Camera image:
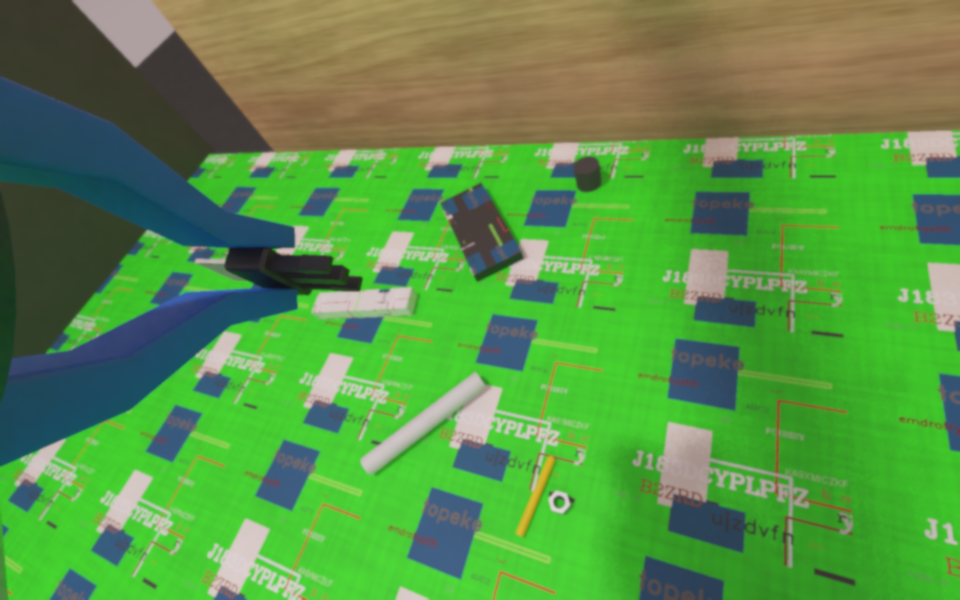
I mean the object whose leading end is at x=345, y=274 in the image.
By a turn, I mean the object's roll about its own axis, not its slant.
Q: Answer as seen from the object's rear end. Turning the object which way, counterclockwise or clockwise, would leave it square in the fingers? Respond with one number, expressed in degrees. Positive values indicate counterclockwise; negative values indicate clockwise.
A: -22
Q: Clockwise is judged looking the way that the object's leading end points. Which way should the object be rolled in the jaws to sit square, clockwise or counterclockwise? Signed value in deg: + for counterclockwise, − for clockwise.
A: -22
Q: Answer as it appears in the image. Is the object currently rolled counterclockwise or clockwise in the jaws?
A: Clockwise
